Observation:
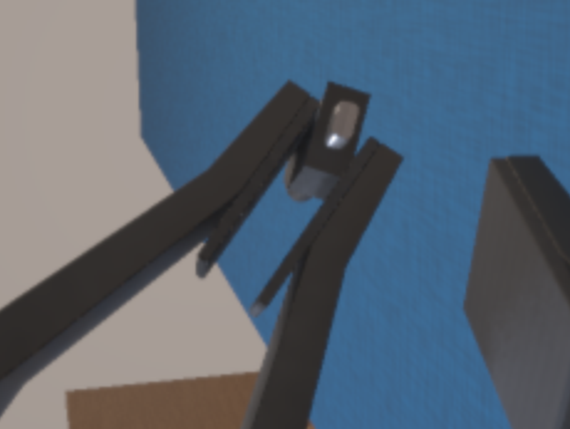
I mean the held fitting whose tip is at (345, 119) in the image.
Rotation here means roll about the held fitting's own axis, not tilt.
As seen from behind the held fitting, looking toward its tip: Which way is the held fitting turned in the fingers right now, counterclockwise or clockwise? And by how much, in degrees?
Clockwise, 18.7°
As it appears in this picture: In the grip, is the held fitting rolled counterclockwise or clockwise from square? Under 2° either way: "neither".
Counterclockwise
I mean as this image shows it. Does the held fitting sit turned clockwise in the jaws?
No
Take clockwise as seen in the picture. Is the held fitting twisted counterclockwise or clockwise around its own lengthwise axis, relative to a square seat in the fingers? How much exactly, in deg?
Counterclockwise, 18.7°
